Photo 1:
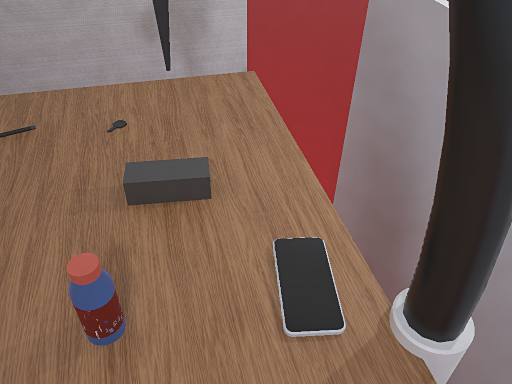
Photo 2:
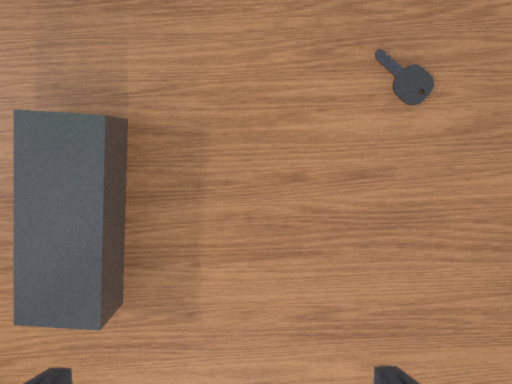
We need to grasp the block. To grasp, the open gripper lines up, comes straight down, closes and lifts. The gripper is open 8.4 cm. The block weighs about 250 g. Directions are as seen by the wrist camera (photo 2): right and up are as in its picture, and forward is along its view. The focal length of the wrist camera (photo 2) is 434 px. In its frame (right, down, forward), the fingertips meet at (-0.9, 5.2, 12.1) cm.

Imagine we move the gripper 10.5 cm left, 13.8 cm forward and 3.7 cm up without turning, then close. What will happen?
It's held firmly, and lifts cleanly.

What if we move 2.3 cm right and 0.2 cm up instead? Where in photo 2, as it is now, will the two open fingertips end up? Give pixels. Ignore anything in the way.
(155, 369) and (456, 368)

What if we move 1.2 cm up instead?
(71, 333) and (372, 331)

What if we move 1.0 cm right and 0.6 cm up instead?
(108, 356) and (409, 354)

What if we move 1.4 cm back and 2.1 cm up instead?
(48, 318) and (388, 316)

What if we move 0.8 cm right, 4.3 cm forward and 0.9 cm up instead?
(141, 305) and (363, 303)
